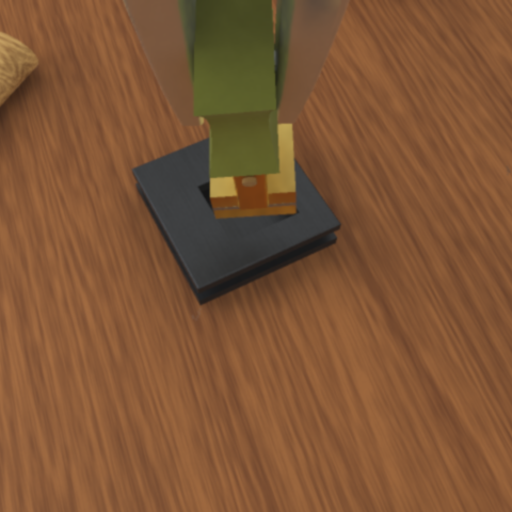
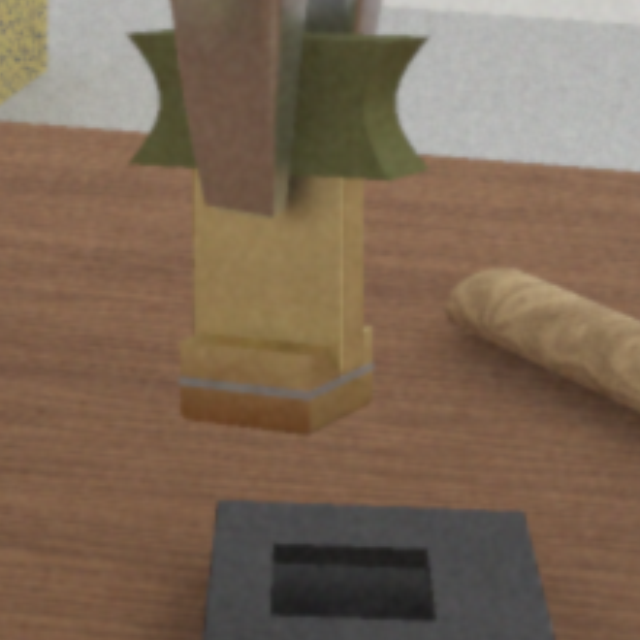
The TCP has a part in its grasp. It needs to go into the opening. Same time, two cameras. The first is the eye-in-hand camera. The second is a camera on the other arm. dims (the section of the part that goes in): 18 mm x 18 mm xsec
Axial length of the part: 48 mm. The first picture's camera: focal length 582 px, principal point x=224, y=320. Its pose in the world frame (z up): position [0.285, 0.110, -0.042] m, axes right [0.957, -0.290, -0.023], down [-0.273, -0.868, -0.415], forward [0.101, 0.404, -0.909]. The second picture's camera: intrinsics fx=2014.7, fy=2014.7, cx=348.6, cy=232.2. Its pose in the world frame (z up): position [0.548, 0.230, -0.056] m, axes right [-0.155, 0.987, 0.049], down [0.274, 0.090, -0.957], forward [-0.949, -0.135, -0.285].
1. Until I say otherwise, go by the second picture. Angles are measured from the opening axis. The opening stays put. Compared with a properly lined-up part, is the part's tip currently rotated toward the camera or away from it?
The tip is rotated 7° toward the camera.
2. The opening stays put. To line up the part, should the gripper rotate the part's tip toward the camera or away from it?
Rotate the tip 7° away from the camera.
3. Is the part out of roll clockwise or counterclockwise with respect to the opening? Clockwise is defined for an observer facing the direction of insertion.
Clockwise
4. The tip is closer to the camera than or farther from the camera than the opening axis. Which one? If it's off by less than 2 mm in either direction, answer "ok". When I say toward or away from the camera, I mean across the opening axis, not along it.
Farther
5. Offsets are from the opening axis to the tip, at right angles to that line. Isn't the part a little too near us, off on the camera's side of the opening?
No
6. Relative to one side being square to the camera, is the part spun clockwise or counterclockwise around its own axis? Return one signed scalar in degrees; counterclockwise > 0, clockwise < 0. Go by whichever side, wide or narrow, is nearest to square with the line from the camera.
-28
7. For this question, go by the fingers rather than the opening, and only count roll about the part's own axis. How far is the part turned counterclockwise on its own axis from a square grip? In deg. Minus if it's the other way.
0
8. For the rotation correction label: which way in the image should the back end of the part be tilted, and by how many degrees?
Right, 3°
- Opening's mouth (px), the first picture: x=247, y=199
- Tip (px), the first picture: x=254, y=183
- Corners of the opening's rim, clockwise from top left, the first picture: x=197, y=186, x=263, y=158, x=299, y=212, x=231, y=242
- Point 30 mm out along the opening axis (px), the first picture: x=249, y=118
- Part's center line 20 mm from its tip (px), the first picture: x=247, y=128
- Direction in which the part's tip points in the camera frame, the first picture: [0.12, 0.32, 0.94]
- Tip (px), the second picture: x=278, y=412
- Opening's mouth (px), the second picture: x=351, y=580
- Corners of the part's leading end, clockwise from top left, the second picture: x=185, y=420, x=250, y=391, x=368, y=404, x=308, y=435
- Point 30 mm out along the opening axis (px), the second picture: x=363, y=360
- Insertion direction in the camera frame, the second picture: [-0.05, 0.96, 0.28]
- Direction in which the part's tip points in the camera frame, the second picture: [0.00, 0.99, 0.16]
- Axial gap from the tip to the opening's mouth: 21.1 mm
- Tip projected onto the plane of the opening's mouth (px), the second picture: x=271, y=564
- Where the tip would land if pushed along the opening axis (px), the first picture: x=252, y=233
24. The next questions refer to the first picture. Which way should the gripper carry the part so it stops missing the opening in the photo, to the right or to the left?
It should carry it to the left.
